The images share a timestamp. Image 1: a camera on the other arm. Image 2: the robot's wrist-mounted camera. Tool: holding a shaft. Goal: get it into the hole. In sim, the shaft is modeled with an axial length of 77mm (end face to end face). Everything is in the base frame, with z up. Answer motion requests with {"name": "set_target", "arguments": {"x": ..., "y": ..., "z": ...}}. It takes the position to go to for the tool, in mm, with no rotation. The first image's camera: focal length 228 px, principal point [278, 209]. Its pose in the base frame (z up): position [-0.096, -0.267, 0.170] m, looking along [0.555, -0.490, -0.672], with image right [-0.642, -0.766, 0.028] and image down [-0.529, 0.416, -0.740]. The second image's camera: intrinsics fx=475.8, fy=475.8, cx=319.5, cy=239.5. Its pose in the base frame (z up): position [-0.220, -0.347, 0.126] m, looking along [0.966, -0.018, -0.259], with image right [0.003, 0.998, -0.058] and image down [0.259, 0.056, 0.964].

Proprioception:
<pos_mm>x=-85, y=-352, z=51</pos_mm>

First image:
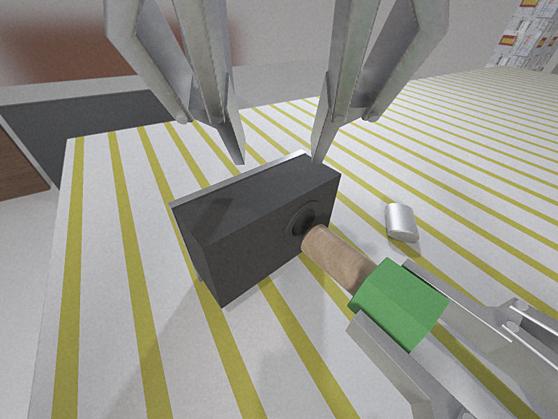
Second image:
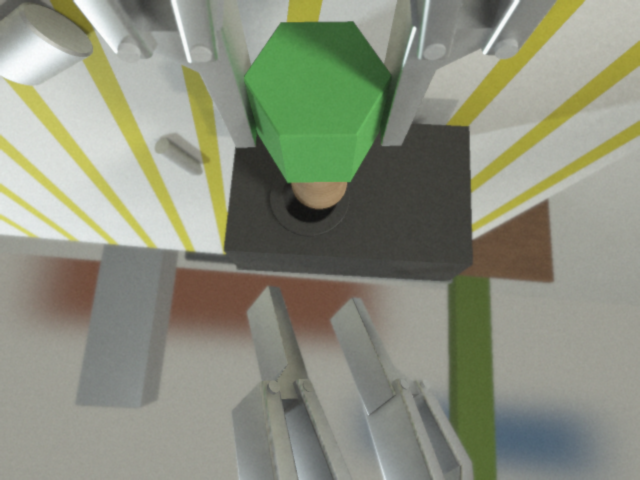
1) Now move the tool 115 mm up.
{"name": "set_target", "arguments": {"x": -85, "y": -352, "z": 166}}

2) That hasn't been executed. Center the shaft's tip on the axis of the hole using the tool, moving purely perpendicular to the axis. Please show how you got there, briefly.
Now at x=-85, y=-352, z=51
Move by x=0, y=-4, z=2
x: -85 + 0 = -85
y: -352 - 4 = -356
z: 51 + 2 = 53
So: {"name": "set_target", "arguments": {"x": -85, "y": -356, "z": 53}}
